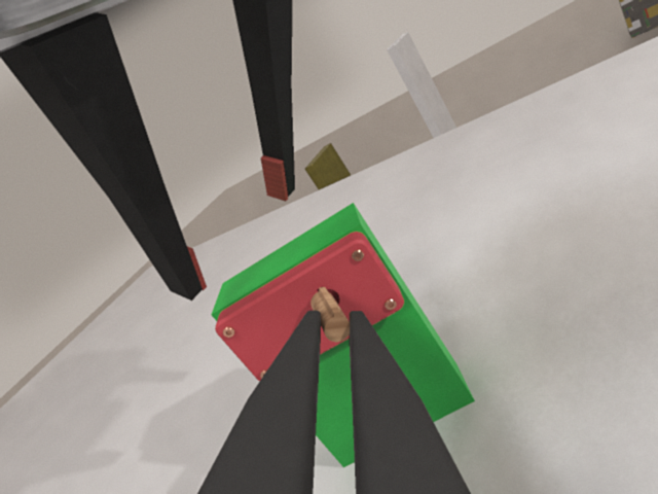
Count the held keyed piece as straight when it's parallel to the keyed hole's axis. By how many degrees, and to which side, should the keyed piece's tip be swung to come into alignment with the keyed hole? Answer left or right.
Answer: 10 degrees, right
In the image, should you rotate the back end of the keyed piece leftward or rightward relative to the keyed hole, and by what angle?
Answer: Leftward, 10°
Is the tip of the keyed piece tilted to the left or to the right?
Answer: The tip is tilted to the left.
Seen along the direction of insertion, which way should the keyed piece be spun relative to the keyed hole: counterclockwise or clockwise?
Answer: It should be spun counterclockwise.
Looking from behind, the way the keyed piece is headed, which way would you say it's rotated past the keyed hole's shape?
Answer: Clockwise.
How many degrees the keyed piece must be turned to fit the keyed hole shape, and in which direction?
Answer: 32° counterclockwise
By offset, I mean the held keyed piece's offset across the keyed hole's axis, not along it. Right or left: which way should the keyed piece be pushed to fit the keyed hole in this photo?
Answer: It should be pushed to the right.
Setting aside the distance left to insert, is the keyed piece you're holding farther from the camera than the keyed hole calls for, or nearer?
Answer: Nearer
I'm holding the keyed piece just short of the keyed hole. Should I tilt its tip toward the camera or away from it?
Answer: Toward the camera.
